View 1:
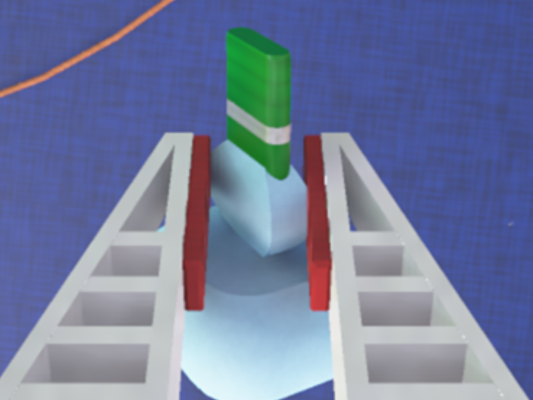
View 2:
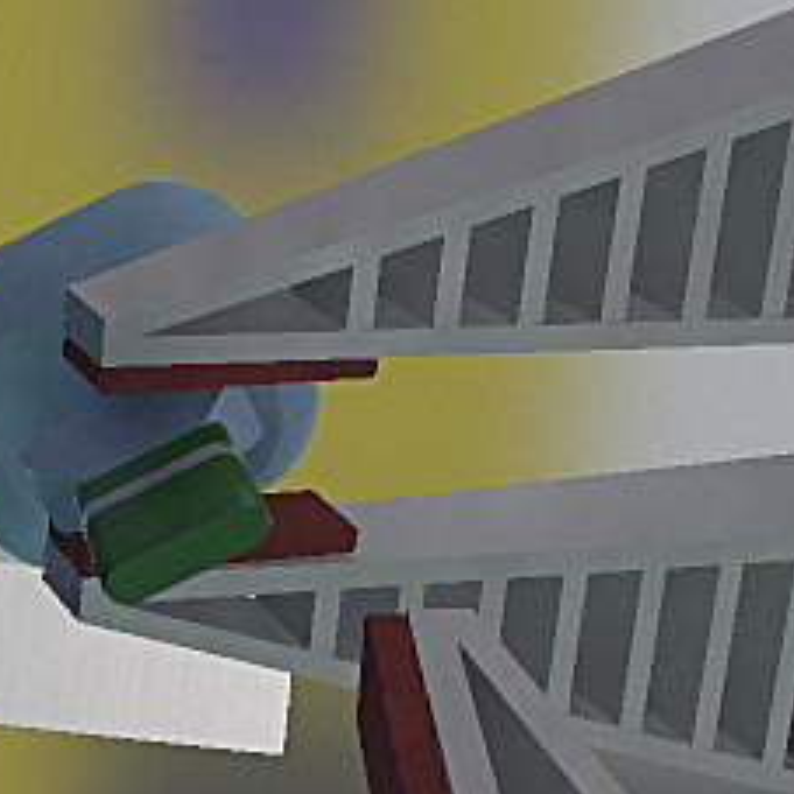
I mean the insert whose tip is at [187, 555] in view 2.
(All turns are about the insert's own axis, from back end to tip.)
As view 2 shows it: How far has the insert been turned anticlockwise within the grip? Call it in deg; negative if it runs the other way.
30
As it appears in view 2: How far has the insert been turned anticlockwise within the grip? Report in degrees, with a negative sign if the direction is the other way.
30
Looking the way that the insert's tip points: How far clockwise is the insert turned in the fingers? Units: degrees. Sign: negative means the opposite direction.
30
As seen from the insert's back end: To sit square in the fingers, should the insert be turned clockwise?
no
